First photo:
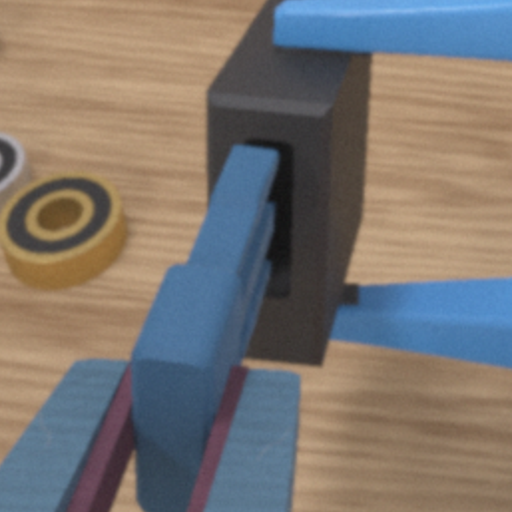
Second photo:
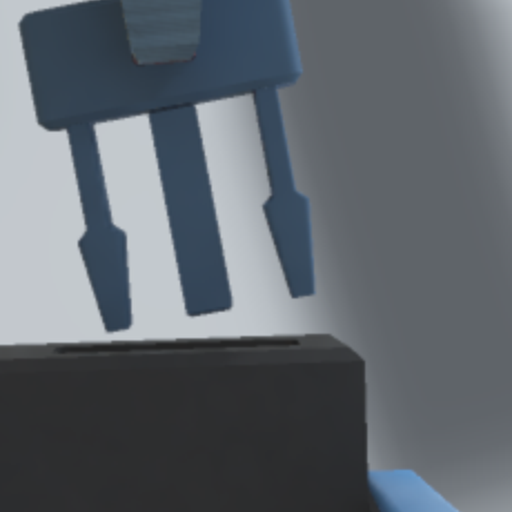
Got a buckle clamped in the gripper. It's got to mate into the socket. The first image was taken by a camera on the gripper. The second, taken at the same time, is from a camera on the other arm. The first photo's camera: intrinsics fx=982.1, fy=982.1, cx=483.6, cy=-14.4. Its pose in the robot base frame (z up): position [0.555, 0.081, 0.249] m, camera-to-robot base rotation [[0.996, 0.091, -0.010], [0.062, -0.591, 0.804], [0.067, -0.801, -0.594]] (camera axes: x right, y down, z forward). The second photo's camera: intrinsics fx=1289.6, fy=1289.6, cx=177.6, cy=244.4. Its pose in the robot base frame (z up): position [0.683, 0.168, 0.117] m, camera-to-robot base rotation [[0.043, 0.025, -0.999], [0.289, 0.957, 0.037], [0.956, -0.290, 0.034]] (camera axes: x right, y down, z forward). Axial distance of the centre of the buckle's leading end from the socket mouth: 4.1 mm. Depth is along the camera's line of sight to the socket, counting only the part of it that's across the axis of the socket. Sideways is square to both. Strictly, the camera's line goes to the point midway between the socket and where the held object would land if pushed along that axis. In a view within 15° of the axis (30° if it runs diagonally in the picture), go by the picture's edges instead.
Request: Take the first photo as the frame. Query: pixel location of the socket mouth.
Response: (267, 221)
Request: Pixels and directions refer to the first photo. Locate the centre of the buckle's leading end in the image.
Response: (252, 211)
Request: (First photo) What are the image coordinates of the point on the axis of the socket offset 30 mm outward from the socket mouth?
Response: (213, 350)
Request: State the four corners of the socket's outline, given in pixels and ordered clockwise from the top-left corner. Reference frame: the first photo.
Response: (243, 136), (294, 142), (290, 299), (242, 294)
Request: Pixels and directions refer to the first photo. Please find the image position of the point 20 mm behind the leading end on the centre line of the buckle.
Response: (217, 311)
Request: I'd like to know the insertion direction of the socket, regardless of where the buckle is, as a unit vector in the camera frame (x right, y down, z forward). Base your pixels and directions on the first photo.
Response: [0.04, -0.36, 0.93]
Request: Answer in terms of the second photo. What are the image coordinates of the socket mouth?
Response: (176, 346)
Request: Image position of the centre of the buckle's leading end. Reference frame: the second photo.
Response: (210, 311)
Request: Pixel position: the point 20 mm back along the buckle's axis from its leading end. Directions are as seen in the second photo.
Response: (181, 156)
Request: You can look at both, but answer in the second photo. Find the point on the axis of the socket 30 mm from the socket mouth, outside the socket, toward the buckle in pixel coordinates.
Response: (169, 107)
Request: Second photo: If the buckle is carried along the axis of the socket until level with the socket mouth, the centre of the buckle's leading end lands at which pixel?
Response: (211, 343)
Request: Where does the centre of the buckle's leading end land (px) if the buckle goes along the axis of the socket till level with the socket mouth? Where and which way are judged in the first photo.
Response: (259, 197)
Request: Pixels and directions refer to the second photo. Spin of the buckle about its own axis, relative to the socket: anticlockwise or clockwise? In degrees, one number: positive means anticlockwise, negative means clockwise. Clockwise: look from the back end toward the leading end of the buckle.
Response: -4
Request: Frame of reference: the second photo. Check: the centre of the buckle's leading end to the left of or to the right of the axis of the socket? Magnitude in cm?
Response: 0.4 cm right
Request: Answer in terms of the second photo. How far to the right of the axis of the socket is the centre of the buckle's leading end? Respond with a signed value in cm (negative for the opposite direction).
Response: 0.4
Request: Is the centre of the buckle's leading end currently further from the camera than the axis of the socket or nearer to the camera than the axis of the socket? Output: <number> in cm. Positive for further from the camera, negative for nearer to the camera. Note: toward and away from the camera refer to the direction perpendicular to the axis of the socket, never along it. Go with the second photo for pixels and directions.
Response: 0.2
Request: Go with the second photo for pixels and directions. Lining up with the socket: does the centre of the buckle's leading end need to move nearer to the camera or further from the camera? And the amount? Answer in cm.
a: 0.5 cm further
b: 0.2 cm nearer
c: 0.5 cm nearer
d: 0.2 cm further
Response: b
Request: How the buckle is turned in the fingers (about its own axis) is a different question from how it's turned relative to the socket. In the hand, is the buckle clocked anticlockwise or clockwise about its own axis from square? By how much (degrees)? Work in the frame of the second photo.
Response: 4° clockwise
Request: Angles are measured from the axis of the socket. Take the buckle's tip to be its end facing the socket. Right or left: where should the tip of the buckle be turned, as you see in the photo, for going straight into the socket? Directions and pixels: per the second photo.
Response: left
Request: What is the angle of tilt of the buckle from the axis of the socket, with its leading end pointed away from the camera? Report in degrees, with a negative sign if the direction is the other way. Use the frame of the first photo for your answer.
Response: -8
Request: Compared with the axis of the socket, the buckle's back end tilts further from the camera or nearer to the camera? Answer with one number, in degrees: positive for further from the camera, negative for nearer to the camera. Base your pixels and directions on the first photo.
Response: 8
